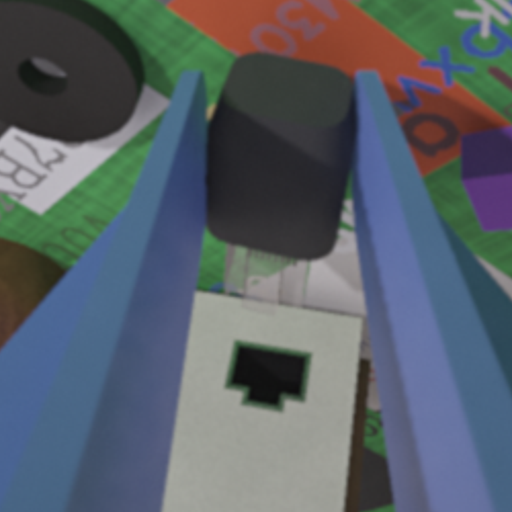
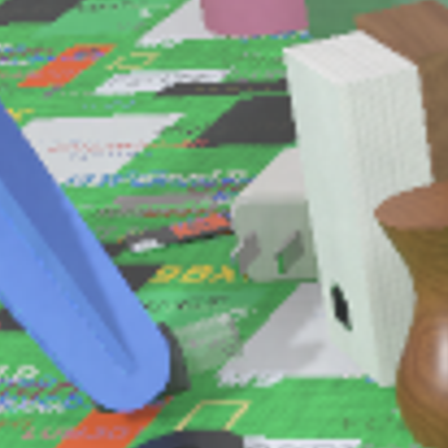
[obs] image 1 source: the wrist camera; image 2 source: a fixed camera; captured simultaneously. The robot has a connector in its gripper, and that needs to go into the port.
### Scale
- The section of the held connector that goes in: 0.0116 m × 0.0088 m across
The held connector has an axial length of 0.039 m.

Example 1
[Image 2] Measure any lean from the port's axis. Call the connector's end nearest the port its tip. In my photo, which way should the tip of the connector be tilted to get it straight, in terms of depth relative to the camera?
Away from the camera
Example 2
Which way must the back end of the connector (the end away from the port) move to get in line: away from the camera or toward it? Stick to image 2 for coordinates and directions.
Toward it
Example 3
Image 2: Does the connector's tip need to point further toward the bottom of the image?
Yes
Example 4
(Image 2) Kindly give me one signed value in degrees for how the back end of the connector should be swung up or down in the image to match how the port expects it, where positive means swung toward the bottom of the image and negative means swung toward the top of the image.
-3°
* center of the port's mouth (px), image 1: (268, 370)
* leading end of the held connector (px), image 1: (267, 281)
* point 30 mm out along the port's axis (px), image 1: (268, 271)
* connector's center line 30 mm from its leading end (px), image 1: (282, 138)
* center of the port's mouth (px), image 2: (341, 309)
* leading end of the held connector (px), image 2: (236, 336)
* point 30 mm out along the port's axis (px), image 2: (227, 339)
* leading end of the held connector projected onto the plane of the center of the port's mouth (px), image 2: (341, 309)
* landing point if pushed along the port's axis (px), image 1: (267, 370)
